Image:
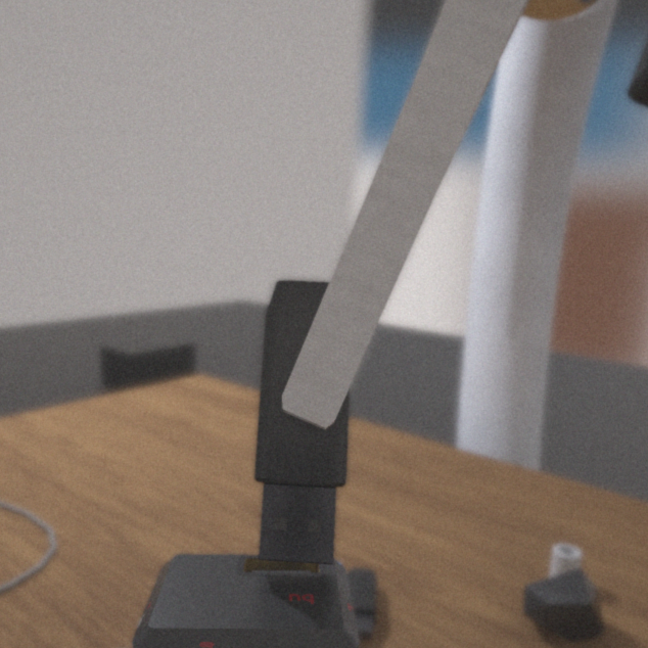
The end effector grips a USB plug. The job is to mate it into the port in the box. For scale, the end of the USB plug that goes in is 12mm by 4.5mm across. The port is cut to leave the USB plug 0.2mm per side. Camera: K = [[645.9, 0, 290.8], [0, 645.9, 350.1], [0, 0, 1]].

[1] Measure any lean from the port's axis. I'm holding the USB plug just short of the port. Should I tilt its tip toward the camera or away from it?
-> Away from the camera.

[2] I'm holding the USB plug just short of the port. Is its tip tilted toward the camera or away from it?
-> Toward the camera.

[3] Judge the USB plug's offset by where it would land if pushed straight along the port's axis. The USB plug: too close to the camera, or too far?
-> Too close

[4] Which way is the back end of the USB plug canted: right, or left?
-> It's canted right.

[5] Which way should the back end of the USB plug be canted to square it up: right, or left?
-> It should be canted left.

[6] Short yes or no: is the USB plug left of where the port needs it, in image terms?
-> No
